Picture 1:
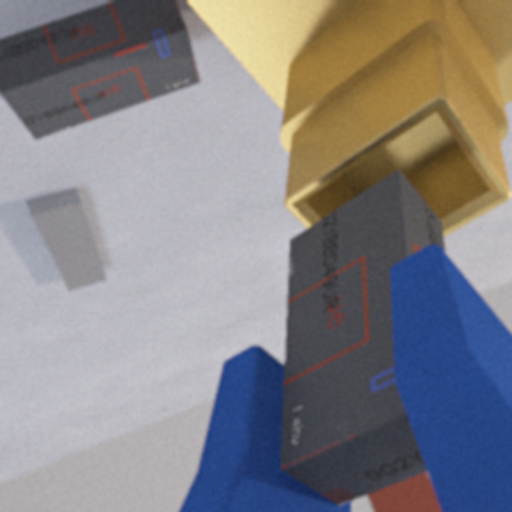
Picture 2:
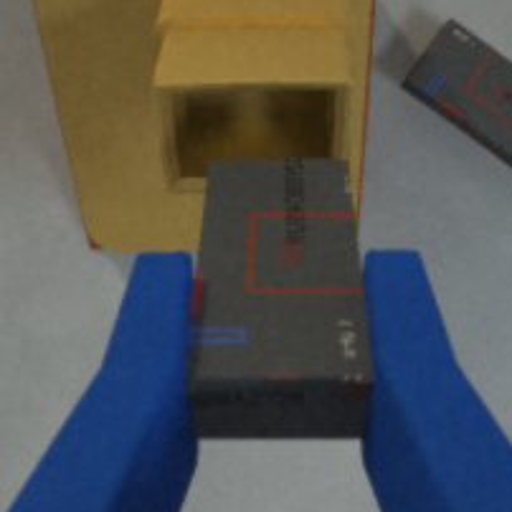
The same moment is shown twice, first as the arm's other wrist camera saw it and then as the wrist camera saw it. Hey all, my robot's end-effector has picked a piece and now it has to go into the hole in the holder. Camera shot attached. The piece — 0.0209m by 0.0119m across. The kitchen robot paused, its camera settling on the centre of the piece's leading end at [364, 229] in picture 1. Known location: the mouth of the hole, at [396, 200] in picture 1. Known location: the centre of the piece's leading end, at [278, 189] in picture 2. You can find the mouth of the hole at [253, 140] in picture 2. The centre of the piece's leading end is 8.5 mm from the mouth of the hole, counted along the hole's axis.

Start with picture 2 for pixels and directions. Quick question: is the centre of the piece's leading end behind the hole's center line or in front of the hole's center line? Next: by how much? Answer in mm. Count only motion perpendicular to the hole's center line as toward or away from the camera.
4 mm behind
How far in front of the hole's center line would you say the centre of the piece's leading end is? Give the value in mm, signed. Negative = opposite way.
-4
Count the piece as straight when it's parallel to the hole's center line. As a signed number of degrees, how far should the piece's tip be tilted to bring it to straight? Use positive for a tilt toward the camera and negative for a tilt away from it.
+2°
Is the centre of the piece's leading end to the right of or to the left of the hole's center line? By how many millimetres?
4 mm right
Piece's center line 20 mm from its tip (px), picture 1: [369, 322]
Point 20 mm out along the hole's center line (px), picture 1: [400, 282]
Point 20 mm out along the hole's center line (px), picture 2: [252, 218]
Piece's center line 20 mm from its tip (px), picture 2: [279, 274]
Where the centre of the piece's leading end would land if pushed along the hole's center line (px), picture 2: [278, 158]
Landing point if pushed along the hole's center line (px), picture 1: [364, 197]
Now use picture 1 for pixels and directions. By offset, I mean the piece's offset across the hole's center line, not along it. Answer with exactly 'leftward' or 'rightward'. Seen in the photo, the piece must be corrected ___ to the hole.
rightward
